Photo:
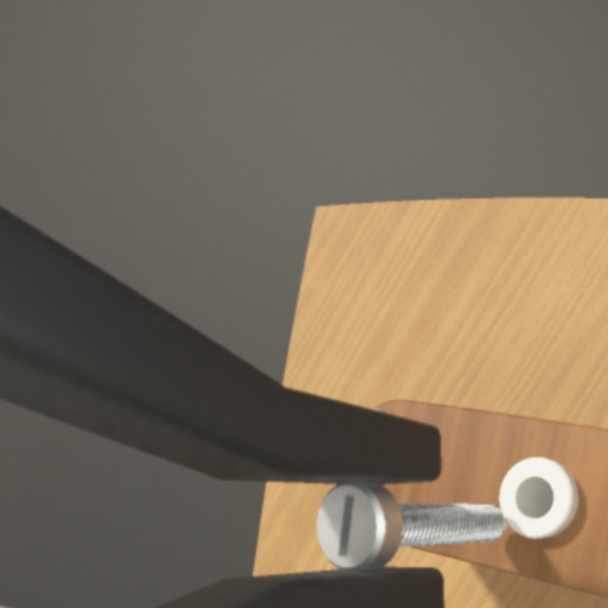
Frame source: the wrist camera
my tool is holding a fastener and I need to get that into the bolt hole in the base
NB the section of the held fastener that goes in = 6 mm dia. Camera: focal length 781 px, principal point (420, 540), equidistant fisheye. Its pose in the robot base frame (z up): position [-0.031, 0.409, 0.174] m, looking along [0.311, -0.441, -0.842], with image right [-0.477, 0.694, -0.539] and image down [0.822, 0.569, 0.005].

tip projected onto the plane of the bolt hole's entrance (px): (496, 523)
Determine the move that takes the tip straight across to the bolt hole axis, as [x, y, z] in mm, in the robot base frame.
[-7.1, 3.2, 0.0]
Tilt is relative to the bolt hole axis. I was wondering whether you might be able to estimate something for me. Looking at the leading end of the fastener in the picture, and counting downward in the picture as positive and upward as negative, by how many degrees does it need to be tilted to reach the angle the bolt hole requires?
+2°
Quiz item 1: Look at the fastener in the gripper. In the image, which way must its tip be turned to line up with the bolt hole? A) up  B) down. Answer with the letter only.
B
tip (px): (490, 523)
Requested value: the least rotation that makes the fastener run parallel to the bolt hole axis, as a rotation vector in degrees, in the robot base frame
[-3, -4, 0]
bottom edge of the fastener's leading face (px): (490, 541)
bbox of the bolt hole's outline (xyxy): [515, 476, 554, 519]
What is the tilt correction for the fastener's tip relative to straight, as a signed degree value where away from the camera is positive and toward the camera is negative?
+4°
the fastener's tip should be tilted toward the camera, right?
no
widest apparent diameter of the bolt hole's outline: 43 px
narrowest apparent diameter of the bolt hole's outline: 39 px
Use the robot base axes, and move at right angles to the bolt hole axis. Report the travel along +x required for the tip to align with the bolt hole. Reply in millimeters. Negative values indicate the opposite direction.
-7.1
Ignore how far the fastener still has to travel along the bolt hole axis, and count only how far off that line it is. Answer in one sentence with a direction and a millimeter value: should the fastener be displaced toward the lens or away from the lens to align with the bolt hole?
It should be displaced 6.4 mm toward the lens.
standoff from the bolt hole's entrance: 2.1 mm
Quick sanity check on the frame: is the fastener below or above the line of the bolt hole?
Below
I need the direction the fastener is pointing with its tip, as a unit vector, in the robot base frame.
[-0.06, 0.05, -1.00]
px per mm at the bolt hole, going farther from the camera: 5.8
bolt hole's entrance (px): (534, 497)
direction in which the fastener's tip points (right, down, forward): [0.60, -0.03, 0.80]
